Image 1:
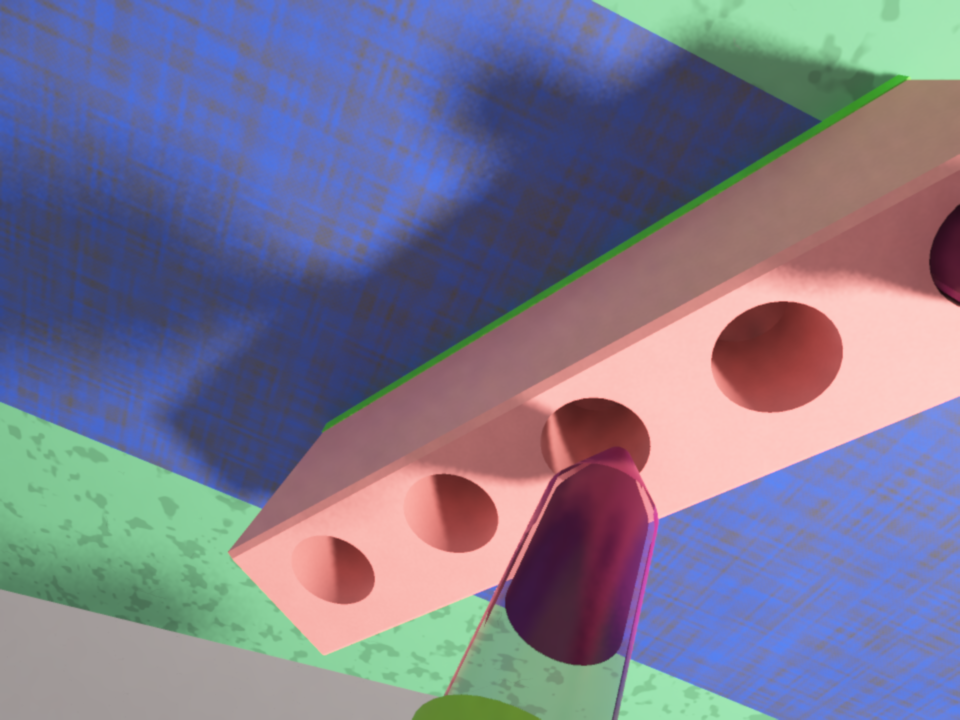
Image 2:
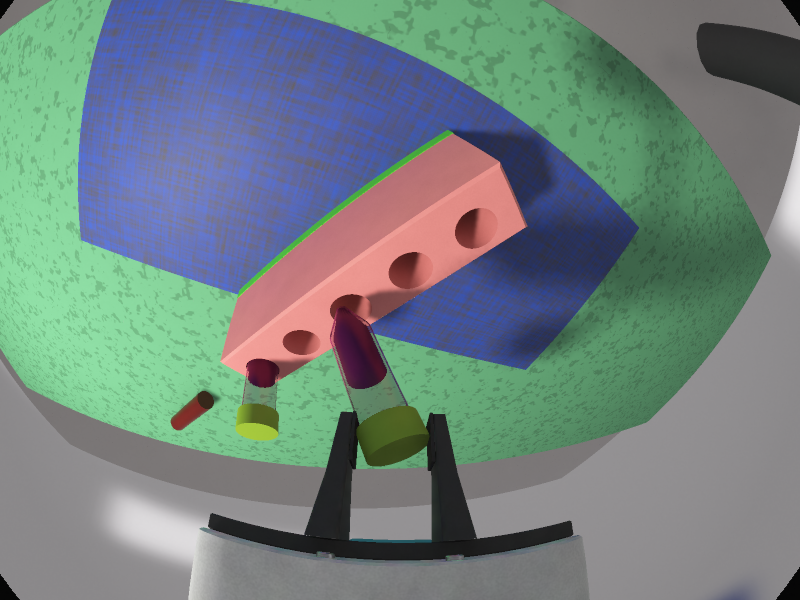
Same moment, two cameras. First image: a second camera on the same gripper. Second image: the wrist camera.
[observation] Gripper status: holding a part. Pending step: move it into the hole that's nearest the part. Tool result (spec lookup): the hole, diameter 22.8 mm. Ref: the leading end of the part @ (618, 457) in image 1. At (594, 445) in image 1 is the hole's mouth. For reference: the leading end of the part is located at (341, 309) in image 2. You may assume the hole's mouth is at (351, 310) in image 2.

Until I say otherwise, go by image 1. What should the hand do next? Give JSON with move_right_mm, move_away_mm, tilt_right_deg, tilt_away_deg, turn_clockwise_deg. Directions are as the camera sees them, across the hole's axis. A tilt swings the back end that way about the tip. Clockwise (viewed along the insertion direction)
{"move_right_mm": -4.8, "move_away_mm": -2.3, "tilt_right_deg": 11, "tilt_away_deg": 0, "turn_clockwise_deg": 0}
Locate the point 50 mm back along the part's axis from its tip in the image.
(552, 645)
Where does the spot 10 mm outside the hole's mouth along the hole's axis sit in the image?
(593, 472)
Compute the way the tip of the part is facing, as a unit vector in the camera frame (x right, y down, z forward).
[0.38, -0.40, 0.83]
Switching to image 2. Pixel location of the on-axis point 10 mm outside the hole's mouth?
(352, 323)
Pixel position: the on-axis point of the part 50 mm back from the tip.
(371, 385)
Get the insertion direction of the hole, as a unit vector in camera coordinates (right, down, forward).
[-0.18, -0.65, 0.74]
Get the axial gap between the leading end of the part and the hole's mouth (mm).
1 mm
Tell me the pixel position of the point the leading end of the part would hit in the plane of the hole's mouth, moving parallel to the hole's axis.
(341, 308)
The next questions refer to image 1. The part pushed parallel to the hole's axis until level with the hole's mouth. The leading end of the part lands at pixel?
(618, 455)
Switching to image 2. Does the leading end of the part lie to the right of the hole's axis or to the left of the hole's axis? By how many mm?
Left, 5 mm
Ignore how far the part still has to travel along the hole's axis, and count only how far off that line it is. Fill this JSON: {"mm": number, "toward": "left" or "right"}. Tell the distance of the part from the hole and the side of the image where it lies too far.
{"mm": 5, "toward": "left"}
